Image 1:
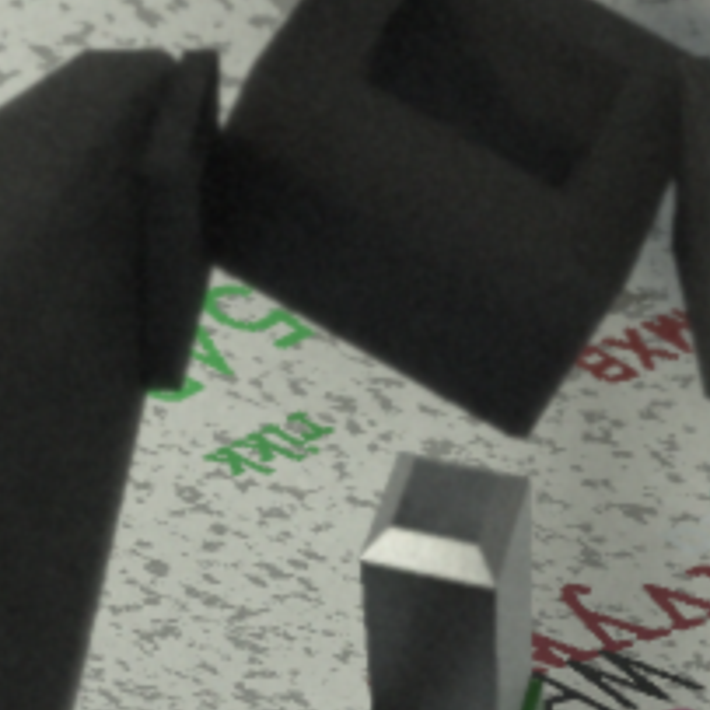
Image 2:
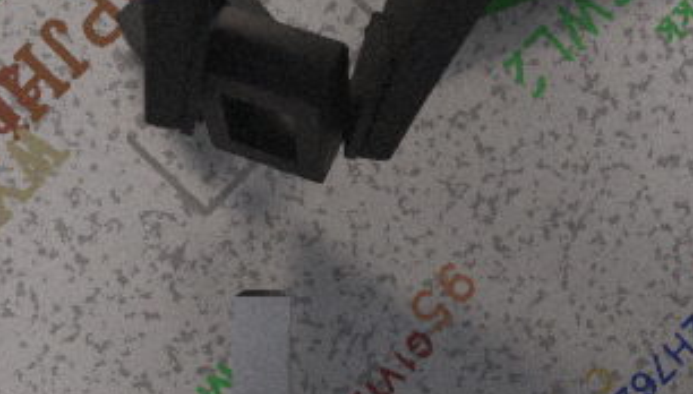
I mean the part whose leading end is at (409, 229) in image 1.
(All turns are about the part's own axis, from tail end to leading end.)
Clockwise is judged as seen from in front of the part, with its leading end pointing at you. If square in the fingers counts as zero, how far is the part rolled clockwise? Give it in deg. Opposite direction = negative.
-19.0
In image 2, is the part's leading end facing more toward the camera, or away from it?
Toward
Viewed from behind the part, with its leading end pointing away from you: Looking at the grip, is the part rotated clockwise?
Yes
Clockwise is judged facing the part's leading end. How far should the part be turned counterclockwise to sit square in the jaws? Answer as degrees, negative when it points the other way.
-19.0
